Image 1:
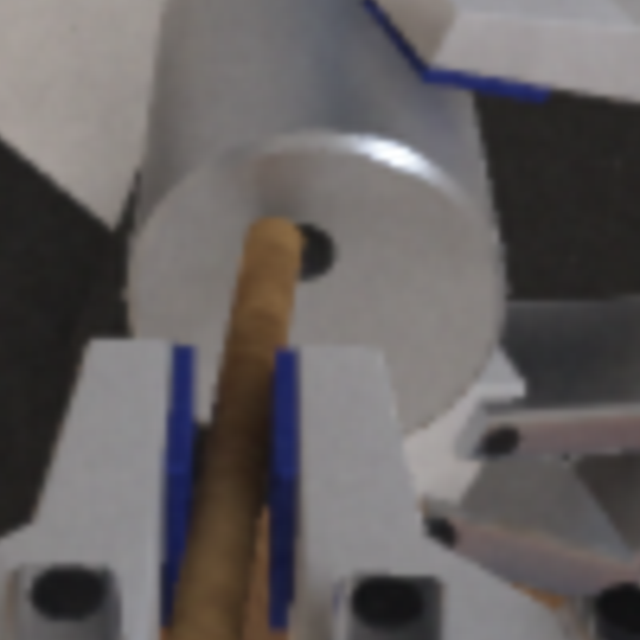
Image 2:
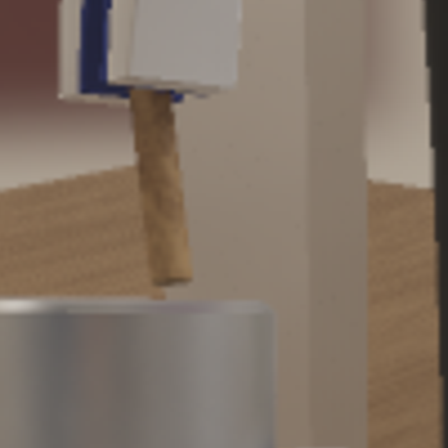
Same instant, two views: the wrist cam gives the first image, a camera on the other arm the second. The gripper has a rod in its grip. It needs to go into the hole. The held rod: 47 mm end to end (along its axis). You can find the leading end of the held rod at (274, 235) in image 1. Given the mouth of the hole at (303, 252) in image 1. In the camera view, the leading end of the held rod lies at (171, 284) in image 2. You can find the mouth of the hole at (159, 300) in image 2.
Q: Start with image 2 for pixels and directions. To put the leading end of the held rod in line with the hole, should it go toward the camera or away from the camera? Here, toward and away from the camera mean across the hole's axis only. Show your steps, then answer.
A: Image 2: leading end at (171, 284), hole at (159, 300)
Image 1: leading end at (274, 235), hole at (303, 252)
Let g be the gap along the axis, d the offset away from image 2's camera, and s the offset to the right in image 2
s ≈ 1.4 mm
In image 2 it looks 1.8 mm out along the axis: 1.0 g + 0.01 d = 1.8
In image 1 it looks -2.5 mm across the axis (right is positive): -0.88 d + 0.47 s = -2.5
Solving: g = 1.8 mm, d = 3.6 mm
Final answer: Toward
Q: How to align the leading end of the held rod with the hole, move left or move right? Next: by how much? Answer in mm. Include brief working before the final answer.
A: Leading end at (171, 284), hole at (159, 300)
Gap along the axis ≈ 1.8 mm
Pushed straight in, it lands at (171, 300)
Its miss has a component of 12.0 px right
Scale that way ≈ 8.56 px/mm
Offset = 12.0 / 8.56 = 1.4 mm
Final answer: Left, 1.4 mm
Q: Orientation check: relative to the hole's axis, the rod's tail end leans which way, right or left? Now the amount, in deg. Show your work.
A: Leading end at (171, 284)
20 mm back along its center line: (153, 119)
If it were straight, that would be at (172, 116)
The difference has a component of 19.7 px left
At about 8.29 px/mm, that's 19.7 / 8.29 = 2.4 mm
Its tail end leans asin(2.4 / 20) = 7° that way, so its leading end points right
Final answer: Left, 7°
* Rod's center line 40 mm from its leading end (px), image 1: (215, 576)
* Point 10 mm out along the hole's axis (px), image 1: (304, 316)
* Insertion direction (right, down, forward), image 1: [0.01, -0.37, 0.93]
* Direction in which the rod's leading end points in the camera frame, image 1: [0.11, -0.45, 0.89]
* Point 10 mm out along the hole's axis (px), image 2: (160, 213)
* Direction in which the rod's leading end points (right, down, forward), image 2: [0.11, 0.98, -0.19]
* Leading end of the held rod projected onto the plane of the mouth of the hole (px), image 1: (274, 225)
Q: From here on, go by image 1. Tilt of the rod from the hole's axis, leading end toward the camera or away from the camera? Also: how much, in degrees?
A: Toward, 5°
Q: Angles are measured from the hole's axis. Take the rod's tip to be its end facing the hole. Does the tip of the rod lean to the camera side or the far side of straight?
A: It leans to the camera side, by 5°.
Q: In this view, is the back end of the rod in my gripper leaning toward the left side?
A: Yes
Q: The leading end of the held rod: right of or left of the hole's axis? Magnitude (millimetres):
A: Left, 2.5 mm
